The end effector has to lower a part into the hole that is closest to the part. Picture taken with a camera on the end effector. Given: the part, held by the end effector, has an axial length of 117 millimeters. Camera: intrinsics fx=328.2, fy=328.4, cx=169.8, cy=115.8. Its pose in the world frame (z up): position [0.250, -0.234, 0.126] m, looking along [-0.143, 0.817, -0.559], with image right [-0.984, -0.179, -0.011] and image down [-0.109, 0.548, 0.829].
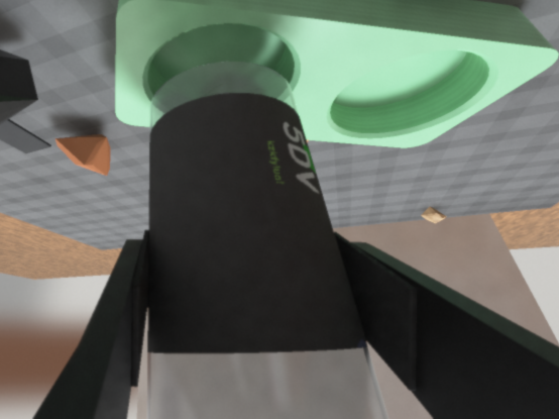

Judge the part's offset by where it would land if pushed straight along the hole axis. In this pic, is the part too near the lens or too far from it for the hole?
Too far
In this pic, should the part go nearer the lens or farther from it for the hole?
Nearer
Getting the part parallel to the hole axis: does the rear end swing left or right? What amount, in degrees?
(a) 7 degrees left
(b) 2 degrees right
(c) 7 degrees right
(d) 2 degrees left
d
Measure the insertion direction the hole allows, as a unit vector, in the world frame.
[0.00, 0.00, -1.00]
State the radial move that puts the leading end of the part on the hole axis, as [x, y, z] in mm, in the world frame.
[1.8, -7.4, 0.0]
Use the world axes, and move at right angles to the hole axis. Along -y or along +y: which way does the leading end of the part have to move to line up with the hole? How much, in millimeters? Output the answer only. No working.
7.4 mm -y
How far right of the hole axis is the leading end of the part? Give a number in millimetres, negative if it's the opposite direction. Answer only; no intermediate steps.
-1.0
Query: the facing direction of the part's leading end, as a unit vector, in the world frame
[0.04, 0.01, -1.00]
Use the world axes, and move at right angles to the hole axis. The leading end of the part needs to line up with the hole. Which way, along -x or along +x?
+x
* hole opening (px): (219,83)
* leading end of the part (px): (219,106)
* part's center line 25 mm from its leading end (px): (226,159)
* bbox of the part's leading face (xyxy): [154, 61, 286, 138]
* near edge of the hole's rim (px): (214,28)
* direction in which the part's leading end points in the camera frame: [-0.03, -0.83, 0.56]
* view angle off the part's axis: 55 degrees
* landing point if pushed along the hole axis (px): (218,95)
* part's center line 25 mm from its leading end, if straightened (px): (224,159)
